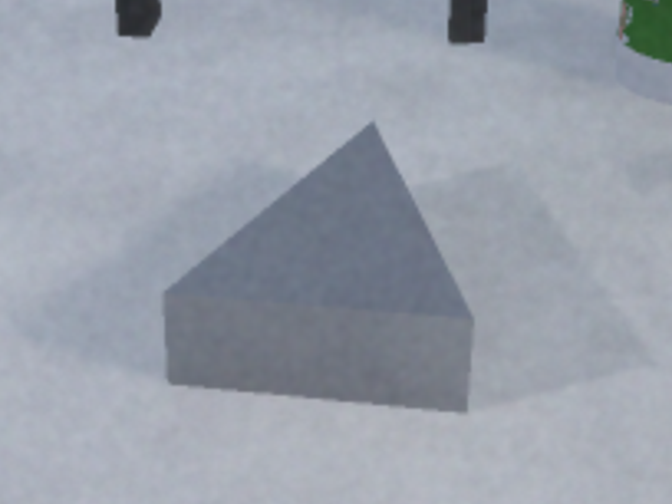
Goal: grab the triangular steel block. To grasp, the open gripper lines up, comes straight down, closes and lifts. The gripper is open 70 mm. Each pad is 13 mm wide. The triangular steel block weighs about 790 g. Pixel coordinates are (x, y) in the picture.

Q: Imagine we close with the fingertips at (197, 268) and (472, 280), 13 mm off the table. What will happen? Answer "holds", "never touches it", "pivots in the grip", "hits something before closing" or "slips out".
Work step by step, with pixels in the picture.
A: Way in: clear.
The fingers overlap it by 12 mm from their tips.
Width at the pads: 51 mm
Once gripped, the pads press on it about 15° from head-on.
Weight: about 790 g
Center of mass: (337, 276), 0 mm horizontally from the middle of where it's gripped
The pads can hold that.
Answer: holds
